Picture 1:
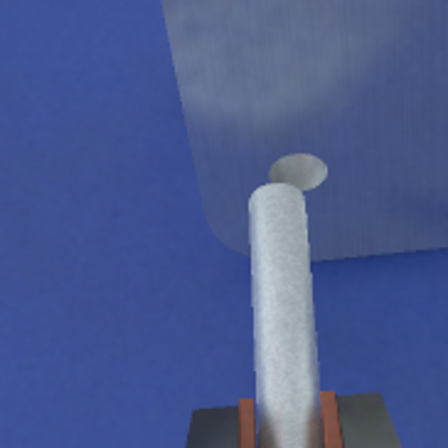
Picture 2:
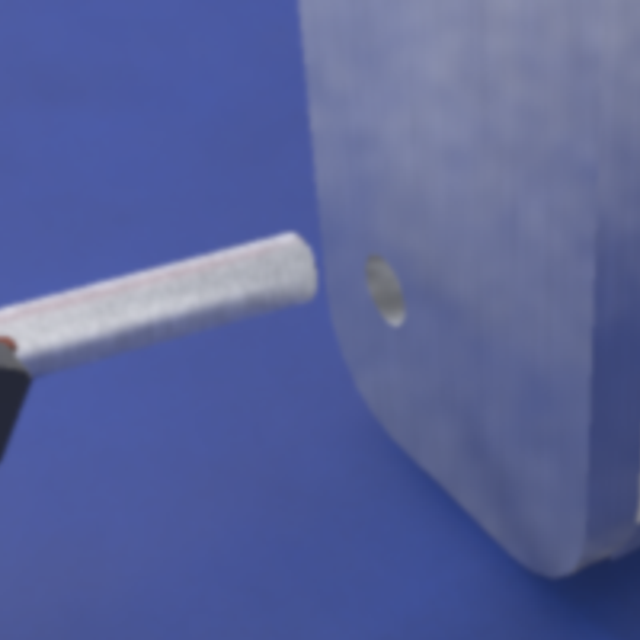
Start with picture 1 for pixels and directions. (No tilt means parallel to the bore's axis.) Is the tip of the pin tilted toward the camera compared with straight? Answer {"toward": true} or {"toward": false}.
{"toward": false}
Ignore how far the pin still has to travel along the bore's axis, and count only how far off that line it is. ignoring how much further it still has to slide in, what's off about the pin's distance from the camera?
it's too close
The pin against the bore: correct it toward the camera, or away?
away
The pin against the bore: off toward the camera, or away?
toward the camera
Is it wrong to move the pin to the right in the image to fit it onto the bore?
No
